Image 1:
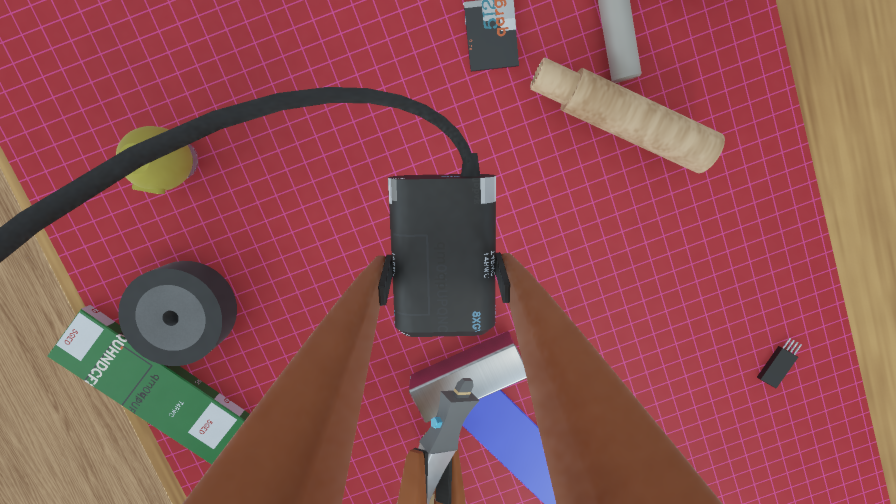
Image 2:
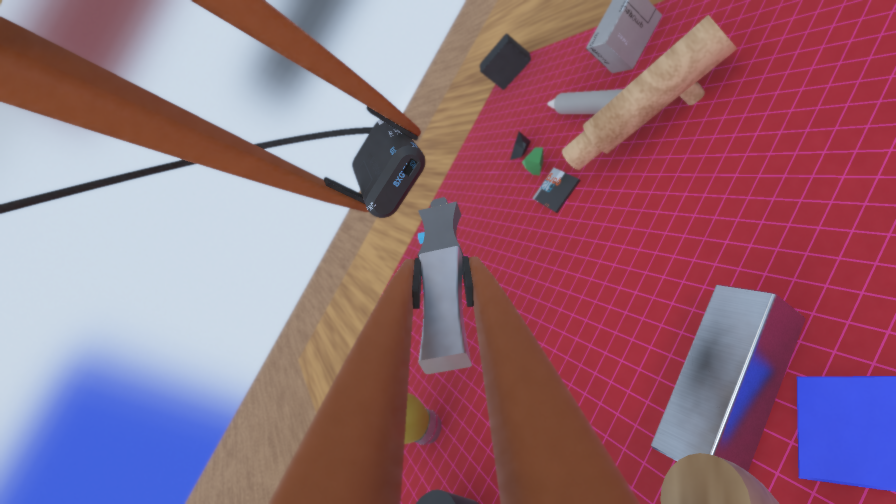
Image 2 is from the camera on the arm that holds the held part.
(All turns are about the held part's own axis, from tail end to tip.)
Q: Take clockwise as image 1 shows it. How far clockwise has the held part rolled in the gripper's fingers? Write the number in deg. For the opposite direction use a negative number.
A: +15
